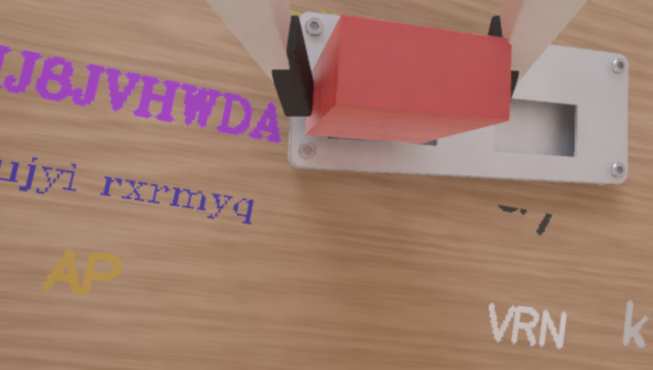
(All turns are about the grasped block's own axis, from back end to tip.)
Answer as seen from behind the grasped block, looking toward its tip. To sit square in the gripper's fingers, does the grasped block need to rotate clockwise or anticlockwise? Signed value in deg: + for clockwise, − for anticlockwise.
-2.6
